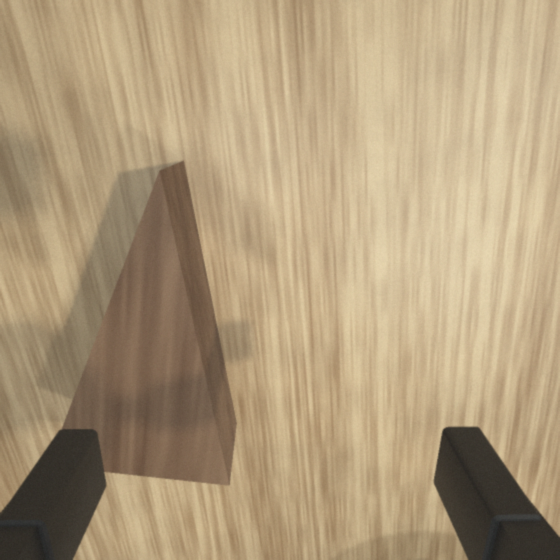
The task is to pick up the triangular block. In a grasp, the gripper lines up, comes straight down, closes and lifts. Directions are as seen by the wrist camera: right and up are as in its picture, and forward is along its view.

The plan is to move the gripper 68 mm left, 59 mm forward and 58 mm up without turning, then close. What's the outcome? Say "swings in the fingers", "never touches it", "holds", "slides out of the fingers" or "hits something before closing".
holds
